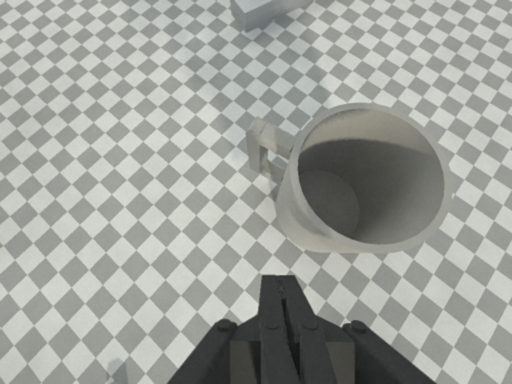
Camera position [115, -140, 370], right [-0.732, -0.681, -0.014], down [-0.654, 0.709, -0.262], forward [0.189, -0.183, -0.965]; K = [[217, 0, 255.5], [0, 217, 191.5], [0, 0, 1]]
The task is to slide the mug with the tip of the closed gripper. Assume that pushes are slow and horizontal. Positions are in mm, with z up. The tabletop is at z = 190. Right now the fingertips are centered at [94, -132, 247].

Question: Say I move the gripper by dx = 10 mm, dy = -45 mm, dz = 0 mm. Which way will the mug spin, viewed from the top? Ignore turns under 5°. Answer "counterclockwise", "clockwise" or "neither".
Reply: neither

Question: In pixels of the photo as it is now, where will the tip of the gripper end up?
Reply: [316, 216]

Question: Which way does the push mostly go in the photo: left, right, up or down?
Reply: up

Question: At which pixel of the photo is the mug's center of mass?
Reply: [324, 192]
